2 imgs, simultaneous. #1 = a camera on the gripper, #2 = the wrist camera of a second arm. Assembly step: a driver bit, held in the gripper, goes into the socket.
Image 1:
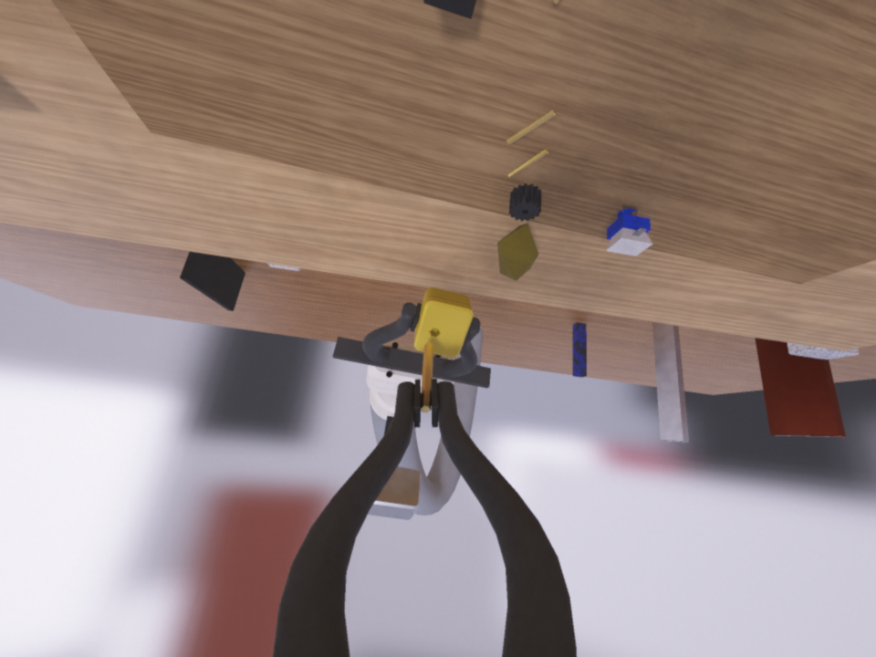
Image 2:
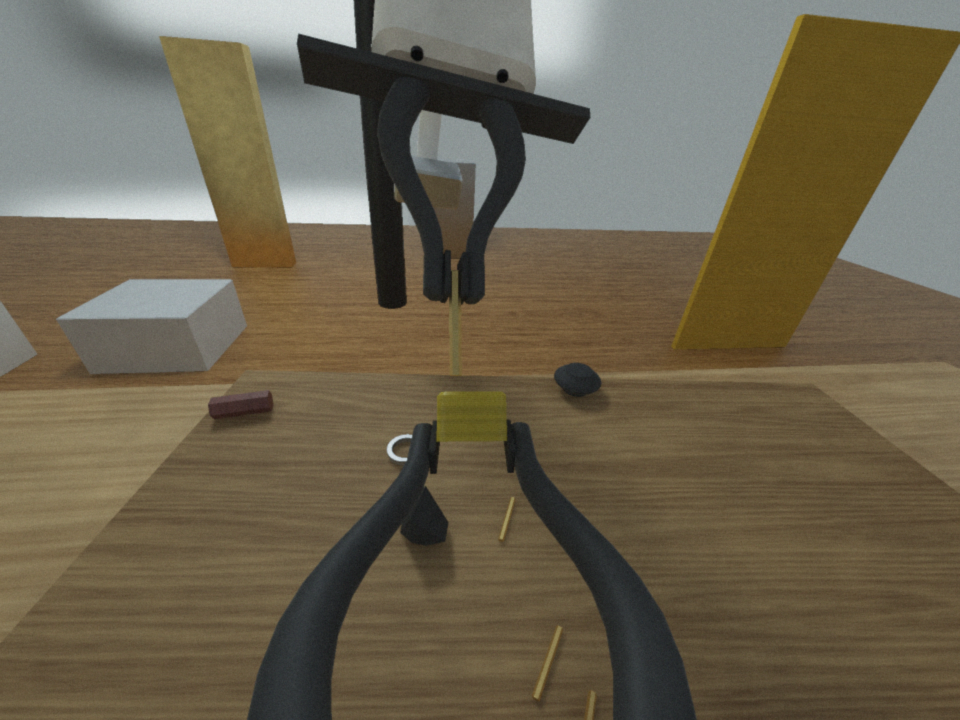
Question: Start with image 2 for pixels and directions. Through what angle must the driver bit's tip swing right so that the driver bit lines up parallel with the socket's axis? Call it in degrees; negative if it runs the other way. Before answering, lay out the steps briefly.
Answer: Tip at (455, 375)
30 mm back along its center line: (455, 292)
If it were straight, that would be at (455, 294)
The difference has a component of 0.8 px left
At about 2.77 px/mm, that's 0.8 / 2.77 = 0.3 mm
Its back end leans asin(0.3 / 30) = 1° that way, so its tip points right
Final answer: -1
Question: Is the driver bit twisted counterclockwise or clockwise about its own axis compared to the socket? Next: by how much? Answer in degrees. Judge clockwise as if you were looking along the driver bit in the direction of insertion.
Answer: Unclear from this view: somewhere between 14° clockwise and 17° counterclockwise. A closer look or another angle would help.
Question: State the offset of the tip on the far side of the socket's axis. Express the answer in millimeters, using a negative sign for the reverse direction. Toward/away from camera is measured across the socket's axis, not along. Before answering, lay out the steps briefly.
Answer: Image 2: tip at (455, 375), socket at (461, 394)
Image 1: tip at (428, 345), socket at (434, 333)
Let g be the gap along the axis, d the offset away from image 2's camera, and s the offset to the right in image 2
s ≈ -2.2 mm
In image 2 it looks 6.5 mm out along the axis: 1.0 g - 0.09 d = 6.5
In image 1 it looks 5.7 mm out along the axis: 0.53 g - 0.83 d + 0.2 s = 5.7
Solving: g = 6.2 mm, d = -3.4 mm
Final answer: -3.4
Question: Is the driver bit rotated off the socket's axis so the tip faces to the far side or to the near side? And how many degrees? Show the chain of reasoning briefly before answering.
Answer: Tip at (455, 375)
30 mm back along its center line: (455, 292)
If it were straight, that would be at (455, 294)
The difference has a component of 2.8 px to the near side
At about 0.98 px/mm, that's 2.8 / 0.98 = 2.9 mm
Its back end leans asin(2.9 / 30) = 6° that way, so its tip points to the far side
Final answer: far side, 6°
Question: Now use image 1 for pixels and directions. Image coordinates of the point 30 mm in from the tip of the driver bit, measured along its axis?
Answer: (426, 394)
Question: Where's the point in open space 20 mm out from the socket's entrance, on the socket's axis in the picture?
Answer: (435, 358)
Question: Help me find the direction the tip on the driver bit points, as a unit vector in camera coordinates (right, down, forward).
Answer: [0.01, -0.59, 0.81]
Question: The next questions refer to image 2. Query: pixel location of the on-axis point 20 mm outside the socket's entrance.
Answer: (461, 340)
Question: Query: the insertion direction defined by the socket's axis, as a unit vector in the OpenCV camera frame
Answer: [0.01, 0.98, -0.18]
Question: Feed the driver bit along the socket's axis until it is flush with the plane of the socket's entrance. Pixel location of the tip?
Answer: (455, 393)
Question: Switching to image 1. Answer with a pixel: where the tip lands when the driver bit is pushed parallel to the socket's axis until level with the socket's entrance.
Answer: (428, 338)
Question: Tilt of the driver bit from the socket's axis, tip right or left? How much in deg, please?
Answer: right, 2°
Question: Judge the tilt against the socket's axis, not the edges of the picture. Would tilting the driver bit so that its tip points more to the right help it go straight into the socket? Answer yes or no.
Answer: no
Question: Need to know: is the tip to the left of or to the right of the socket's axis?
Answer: left
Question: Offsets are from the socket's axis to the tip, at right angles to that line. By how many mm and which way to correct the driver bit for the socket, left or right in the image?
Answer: 2.9 mm right
